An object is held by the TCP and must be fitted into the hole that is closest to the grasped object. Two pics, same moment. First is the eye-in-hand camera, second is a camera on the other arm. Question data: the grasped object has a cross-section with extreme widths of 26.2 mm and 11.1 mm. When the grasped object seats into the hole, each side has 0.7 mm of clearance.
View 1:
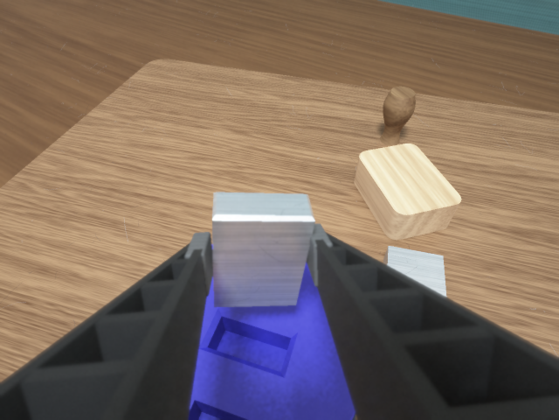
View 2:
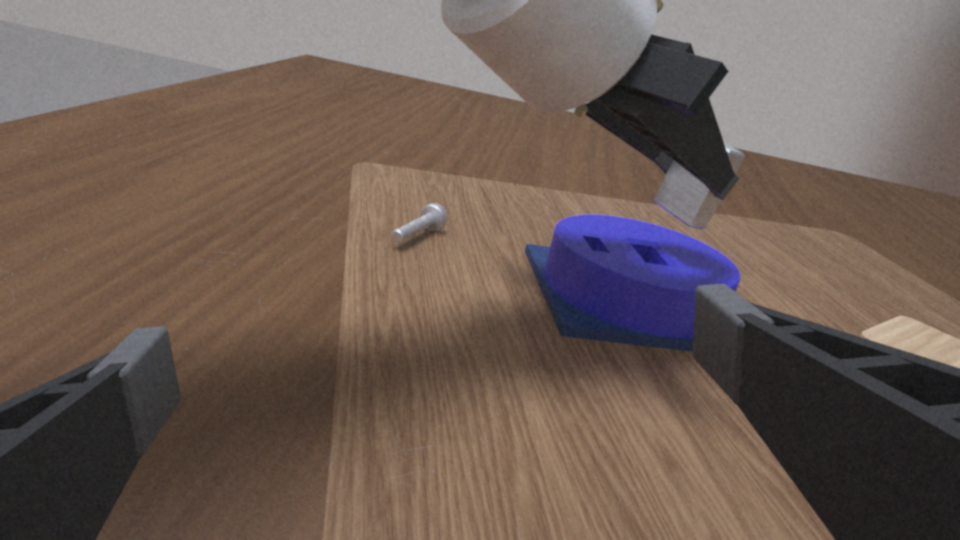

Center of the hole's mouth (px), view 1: x=249, y=340
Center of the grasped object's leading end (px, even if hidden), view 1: x=254, y=293
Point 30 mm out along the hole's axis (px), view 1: x=243, y=298
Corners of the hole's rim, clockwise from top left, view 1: x=221, y=313, x=291, y=335, x=280, y=369, x=206, y=345
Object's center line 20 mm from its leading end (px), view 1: x=258, y=251
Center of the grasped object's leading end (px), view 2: x=678, y=215
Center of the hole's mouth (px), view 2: x=651, y=251
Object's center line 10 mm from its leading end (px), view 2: x=688, y=196
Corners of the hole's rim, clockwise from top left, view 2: x=630, y=239, x=653, y=242, x=673, y=265, x=648, y=261
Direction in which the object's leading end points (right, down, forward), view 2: [-0.34, 0.85, 0.41]
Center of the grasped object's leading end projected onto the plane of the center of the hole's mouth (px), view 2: x=666, y=254
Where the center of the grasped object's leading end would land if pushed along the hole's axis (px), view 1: x=257, y=320

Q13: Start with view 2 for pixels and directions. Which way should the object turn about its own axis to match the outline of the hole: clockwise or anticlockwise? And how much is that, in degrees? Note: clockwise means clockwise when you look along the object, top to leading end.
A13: 23° clockwise

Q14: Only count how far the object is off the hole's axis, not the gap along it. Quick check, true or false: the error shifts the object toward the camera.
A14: False

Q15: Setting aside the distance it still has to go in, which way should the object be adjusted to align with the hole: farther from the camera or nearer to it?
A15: Nearer

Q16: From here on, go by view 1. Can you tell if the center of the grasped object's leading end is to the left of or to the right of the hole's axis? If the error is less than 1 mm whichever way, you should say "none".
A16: Right

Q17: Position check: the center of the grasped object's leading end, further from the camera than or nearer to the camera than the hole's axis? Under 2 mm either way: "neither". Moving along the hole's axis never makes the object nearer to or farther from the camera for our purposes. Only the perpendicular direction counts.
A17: Further

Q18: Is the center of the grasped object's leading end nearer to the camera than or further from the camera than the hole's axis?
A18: Further
